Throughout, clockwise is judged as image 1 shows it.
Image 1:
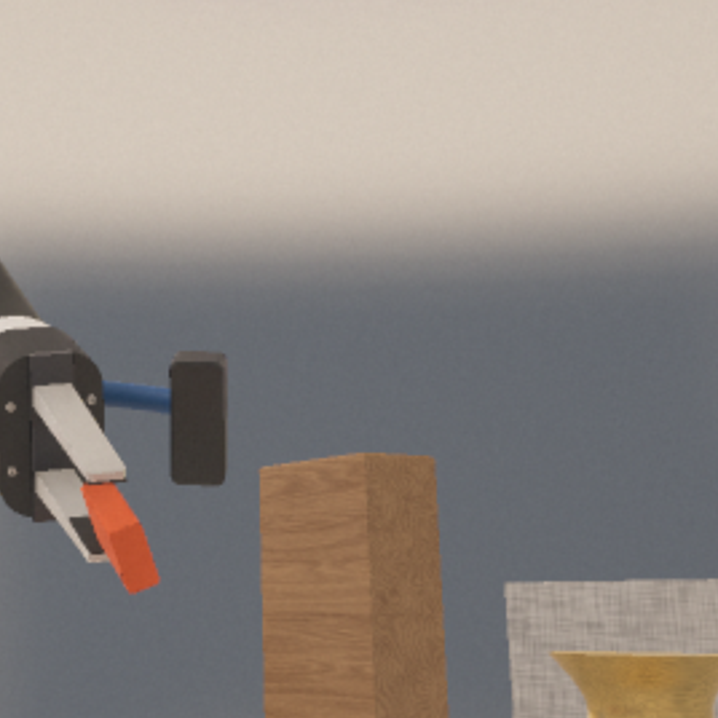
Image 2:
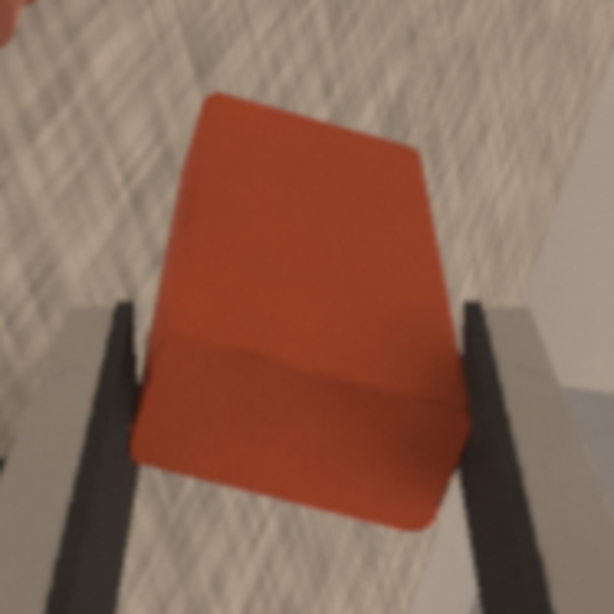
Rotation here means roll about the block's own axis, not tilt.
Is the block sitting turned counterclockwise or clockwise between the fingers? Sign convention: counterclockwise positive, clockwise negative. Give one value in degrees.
17
